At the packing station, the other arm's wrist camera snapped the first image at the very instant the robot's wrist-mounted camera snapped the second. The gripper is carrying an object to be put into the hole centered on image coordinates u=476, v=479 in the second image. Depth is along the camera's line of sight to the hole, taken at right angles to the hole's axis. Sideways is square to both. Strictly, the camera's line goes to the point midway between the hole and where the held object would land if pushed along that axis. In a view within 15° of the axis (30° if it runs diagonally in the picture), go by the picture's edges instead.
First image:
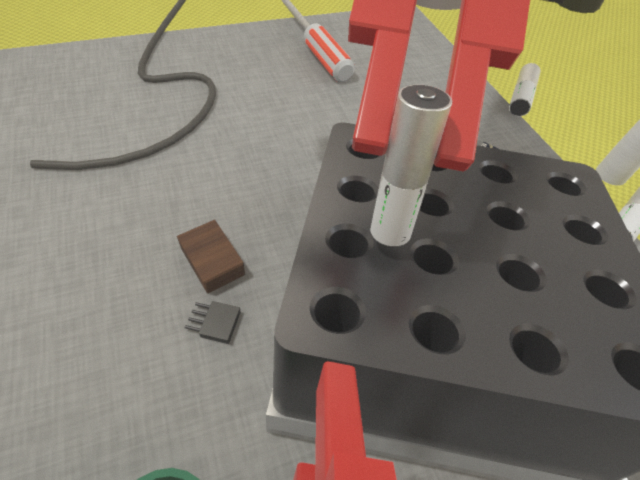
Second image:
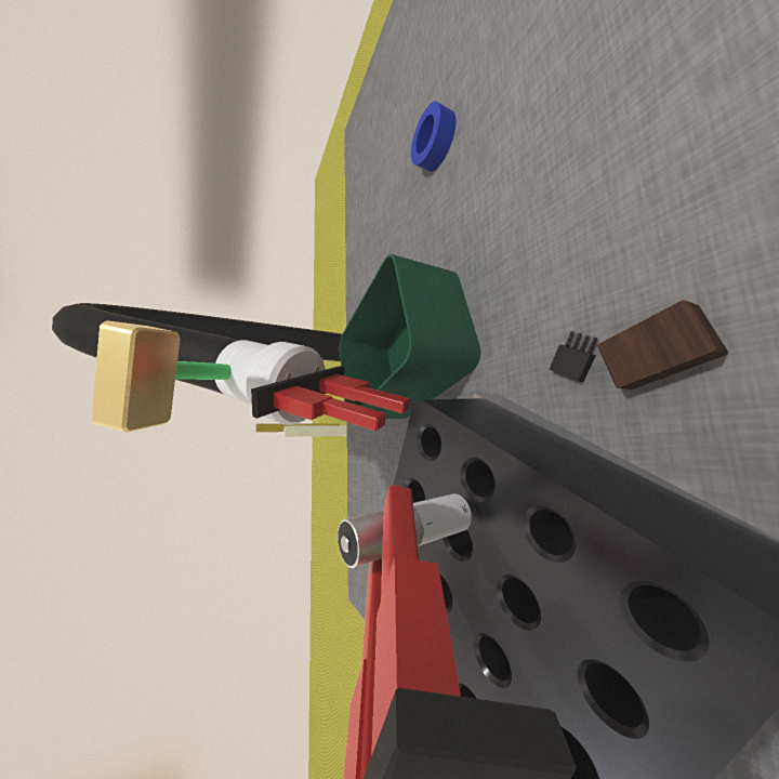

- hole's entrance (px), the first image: (349, 240)
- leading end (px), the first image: (390, 232)
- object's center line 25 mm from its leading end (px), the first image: (401, 188)
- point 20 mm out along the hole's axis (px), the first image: (356, 207)
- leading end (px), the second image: (458, 511)
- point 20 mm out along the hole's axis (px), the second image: (450, 486)
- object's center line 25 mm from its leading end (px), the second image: (422, 522)
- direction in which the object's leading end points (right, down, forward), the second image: [0.82, 0.03, 0.58]
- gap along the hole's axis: 8.8 mm
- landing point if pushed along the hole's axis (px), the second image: (469, 508)
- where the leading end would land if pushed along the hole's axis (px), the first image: (386, 245)
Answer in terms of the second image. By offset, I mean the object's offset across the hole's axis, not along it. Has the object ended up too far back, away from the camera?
Yes
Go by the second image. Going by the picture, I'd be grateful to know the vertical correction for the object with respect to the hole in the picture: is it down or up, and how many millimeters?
Up, 12.4 mm
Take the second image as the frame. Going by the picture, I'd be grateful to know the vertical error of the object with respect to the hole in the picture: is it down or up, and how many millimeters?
Down, 12.4 mm
